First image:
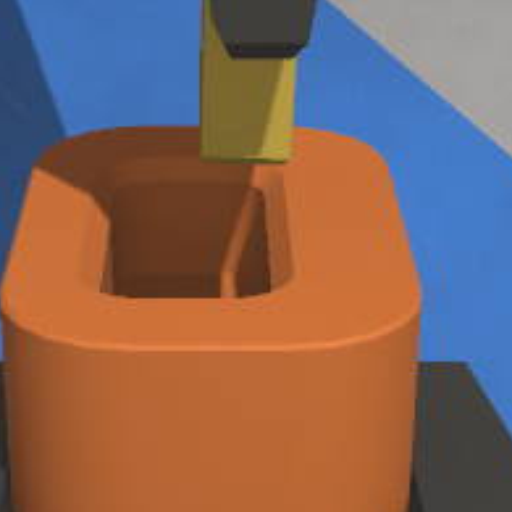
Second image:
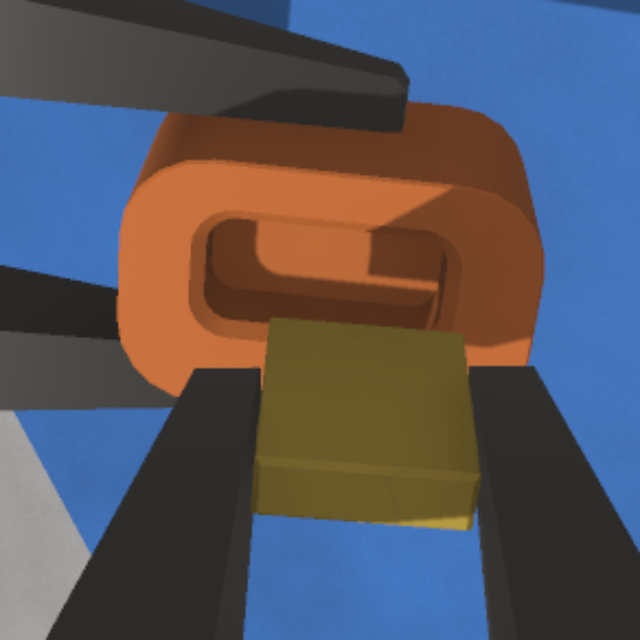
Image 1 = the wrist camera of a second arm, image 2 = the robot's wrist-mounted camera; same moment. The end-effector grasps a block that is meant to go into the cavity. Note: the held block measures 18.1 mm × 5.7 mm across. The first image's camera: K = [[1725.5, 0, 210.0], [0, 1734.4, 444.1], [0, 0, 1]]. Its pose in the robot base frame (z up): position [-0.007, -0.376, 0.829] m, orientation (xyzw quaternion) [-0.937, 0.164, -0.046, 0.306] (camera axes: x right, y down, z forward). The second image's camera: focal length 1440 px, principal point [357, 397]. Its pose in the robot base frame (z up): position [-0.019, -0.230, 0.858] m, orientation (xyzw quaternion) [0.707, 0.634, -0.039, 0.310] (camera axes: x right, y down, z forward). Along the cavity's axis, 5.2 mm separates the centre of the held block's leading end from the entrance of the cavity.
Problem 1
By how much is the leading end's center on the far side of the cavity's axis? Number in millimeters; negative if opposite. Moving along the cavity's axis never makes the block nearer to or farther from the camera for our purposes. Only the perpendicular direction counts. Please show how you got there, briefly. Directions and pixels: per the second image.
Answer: The second image: leading end at [364, 348], cavity at [324, 285]
The first image: leading end at [241, 125], cavity at [187, 220]
Let g be the gap along the axis, d the offset away from the second image's camera, and s the offset to the right in the second image
s ≈ 4.2 mm
In the second image it looks 5.6 mm out along the axis: 0.43 g + 0.9 d - 0.03 s = 5.6
In the first image it looks 6.4 mm out along the axis: 0.93 g + 0.01 d + 0.36 s = 6.4
Solving: g = 5.2 mm, d = 3.9 mm
Answer: 3.9

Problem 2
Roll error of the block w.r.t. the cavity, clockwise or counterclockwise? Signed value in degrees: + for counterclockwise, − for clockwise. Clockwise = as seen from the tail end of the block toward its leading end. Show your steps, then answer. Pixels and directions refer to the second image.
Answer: Across its leading end, its midline runs from [272, 341] to [455, 356]
Matched to the cavity, that would run from [272, 340] to [455, 357]
So it's rolled about 0°
Answer: 0

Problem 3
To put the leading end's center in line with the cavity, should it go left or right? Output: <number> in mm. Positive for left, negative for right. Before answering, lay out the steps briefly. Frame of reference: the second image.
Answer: Leading end at [364, 348], cavity at [324, 285]
Gap along the axis ≈ 5.2 mm
Pushed straight in, it lands at [365, 324]
Its miss has a component of 43.4 px right
Scale that way ≈ 10.37 px/mm
Offset = 43.4 / 10.37 = 4.2 mm
Answer: 4.2

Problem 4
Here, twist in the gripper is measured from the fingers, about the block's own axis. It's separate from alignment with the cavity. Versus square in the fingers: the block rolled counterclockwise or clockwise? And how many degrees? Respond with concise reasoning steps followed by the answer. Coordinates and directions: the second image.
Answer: Across its leading end, its midline runs from [272, 341] to [455, 356]
Square in the fingers, that would run from [272, 349] to [456, 348]
So it's rolled about 6° clockwise
Answer: clockwise, 6°

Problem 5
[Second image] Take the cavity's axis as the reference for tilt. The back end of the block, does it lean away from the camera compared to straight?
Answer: Yes

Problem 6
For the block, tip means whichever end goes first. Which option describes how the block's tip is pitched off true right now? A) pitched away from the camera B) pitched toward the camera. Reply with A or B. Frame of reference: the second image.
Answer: B

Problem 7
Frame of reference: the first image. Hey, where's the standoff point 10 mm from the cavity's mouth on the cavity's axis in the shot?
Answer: [186, 73]

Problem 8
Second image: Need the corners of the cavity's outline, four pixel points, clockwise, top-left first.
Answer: [206, 220], [451, 246], [436, 347], [200, 323]

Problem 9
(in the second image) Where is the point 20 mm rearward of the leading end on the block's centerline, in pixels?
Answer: [364, 469]

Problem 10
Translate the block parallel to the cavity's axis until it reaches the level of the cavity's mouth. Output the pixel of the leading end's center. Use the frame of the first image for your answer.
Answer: [241, 198]

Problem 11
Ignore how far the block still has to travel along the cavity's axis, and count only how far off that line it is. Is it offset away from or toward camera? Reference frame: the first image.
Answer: Away

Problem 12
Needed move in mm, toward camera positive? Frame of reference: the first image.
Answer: 4.4 mm
